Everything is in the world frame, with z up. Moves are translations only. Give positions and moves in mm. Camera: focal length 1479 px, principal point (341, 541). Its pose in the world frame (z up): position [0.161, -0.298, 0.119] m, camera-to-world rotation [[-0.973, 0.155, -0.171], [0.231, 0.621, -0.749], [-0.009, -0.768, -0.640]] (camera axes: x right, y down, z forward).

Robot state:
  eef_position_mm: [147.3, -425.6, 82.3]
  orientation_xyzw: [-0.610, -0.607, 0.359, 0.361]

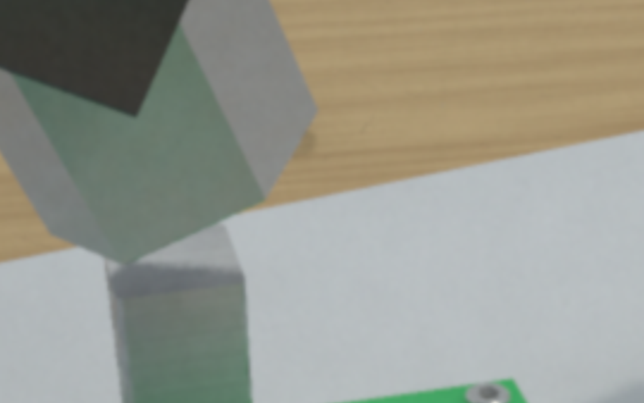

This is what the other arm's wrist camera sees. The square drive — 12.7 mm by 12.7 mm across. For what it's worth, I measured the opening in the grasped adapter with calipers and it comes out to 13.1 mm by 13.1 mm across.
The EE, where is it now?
[147.3, -425.6, 82.3]

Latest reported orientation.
[-0.610, -0.607, 0.359, 0.361]

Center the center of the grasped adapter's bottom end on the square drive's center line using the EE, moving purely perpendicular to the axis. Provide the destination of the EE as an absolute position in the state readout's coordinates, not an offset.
[148.7, -430.0, 82.3]
